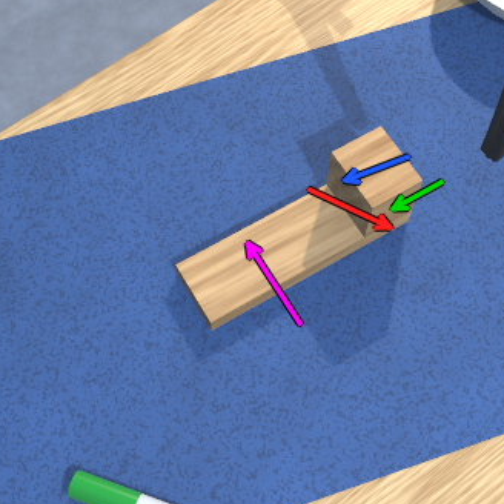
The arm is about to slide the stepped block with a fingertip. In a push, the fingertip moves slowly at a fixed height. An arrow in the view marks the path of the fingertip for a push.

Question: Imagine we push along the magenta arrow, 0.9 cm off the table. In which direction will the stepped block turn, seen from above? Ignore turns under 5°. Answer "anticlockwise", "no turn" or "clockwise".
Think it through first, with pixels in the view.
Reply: The push goes from (300, 323) to (248, 243).
In the view, it goes mostly up.
The center of mass is at (325, 218). Projected to the push's height, it's at (324, 225).
The push's line passes left of the center of mass.
Pushing up, left of the center of mass, turns it clockwise.
Answer: clockwise
